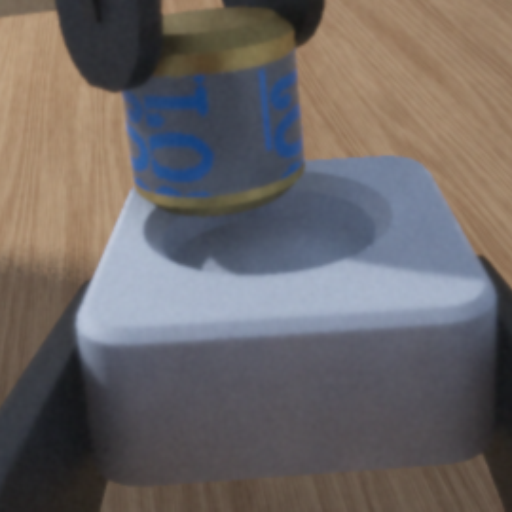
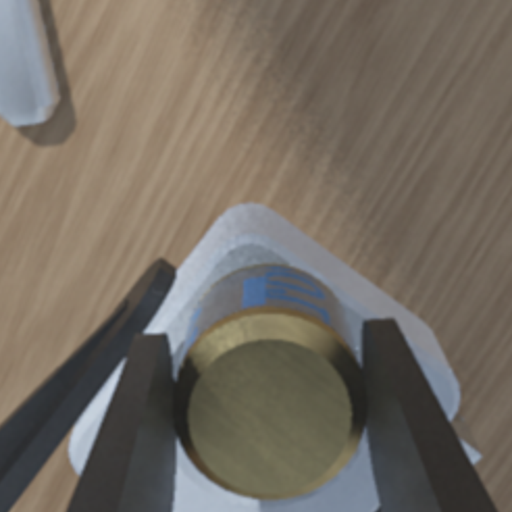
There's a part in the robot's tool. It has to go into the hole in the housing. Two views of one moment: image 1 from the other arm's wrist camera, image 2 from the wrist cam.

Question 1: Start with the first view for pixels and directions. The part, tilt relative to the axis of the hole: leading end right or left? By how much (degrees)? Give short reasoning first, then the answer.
Leading end at [222, 188]
20 mm back along its center line: [205, 35]
If it were straight, that would be at [211, 35]
The difference has a component of 5.9 px left
At about 8.17 px/mm, that's 5.9 / 8.17 = 0.7 mm
Its tail end leans asin(0.7 / 20) = 2° that way, so its leading end points right
Answer: 2° right
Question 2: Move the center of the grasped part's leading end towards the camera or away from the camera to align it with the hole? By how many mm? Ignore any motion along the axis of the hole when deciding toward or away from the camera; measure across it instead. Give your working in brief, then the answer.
The first view: leading end at [222, 188], hole at [268, 215]
The second view: leading end at [268, 337], hole at [266, 407]
Let g be the gap along the axis, d the offset away from the first view's camera, and s the offset to the right in the first view
s ≈ -5.4 mm
In the first view it looks 3.8 mm out along the axis: 0.91 g + 0.4 d + 0.01 s = 3.8
In the second view it looks -8.7 mm out along the axis: 0.47 g - 0.7 d + 0.54 s = -8.7
Solving: g = 0.5 mm, d = 8.6 mm
Answer: 8.6 mm towards
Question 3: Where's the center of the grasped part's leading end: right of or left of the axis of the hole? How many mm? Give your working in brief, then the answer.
Leading end at [222, 188], hole at [268, 215]
Gap along the axis ≈ 0.5 mm
Pushed straight in, it lands at [222, 191]
Its miss has a component of 44.1 px left
Scale that way ≈ 8.1 px/mm
Offset = 44.1 / 8.1 = 5.4 mm
Answer: 5.4 mm left
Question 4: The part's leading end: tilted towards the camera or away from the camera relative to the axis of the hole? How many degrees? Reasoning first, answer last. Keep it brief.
Leading end at [222, 188]
20 mm back along its center line: [205, 35]
If it were straight, that would be at [211, 35]
The difference has a component of 0.4 px away from the camera
At about 1.58 px/mm, that's 0.4 / 1.58 = 0.3 mm
Its tail end leans asin(0.3 / 20) = 1° that way, so its leading end points towards the camera
Answer: 1° towards
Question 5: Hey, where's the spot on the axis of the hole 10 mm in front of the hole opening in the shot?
[263, 135]
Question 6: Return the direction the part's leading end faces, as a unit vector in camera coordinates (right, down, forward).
[0.08, 0.97, 0.21]
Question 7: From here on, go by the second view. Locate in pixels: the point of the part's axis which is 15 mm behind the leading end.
[269, 388]
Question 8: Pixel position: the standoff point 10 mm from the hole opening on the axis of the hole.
[267, 447]
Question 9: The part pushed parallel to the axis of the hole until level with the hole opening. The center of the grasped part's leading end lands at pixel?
[268, 336]
